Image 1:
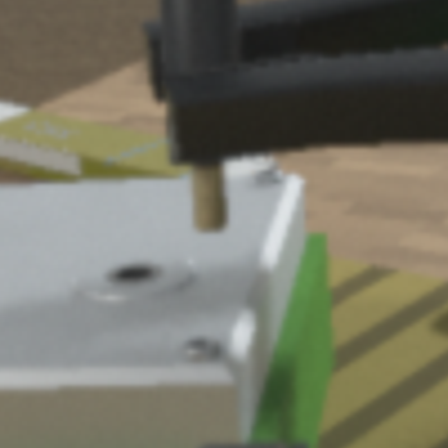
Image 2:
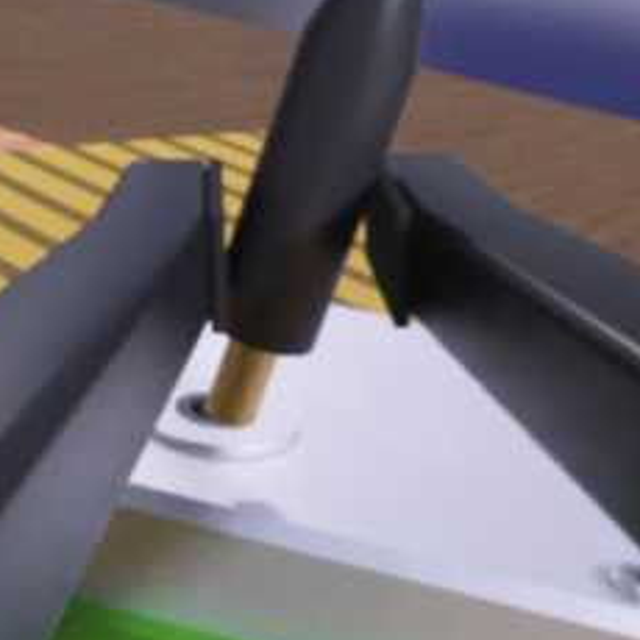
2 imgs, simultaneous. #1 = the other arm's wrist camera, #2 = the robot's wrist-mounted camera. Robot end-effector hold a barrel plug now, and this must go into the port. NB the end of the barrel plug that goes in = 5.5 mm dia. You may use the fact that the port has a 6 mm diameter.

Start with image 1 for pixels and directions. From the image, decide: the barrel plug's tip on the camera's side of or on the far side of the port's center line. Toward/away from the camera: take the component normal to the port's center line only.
far side

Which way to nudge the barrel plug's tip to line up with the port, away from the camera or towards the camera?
towards

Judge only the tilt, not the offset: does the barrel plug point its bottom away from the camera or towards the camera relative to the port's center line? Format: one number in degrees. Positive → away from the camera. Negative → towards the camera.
-11

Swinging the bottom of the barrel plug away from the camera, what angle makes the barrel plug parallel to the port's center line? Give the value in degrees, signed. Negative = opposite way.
11
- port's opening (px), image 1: [134, 273]
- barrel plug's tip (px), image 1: [211, 231]
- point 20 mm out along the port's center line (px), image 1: [121, 149]
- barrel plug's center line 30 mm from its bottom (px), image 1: [200, 37]
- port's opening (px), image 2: [215, 409]
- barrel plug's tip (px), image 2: [227, 419]
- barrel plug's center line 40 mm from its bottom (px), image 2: [355, 64]
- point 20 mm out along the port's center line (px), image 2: [237, 244]
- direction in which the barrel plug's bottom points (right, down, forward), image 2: [-0.32, 0.91, 0.26]
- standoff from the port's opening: 5 mm
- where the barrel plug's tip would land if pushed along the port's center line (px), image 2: [221, 461]
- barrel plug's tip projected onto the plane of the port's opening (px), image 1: [214, 260]
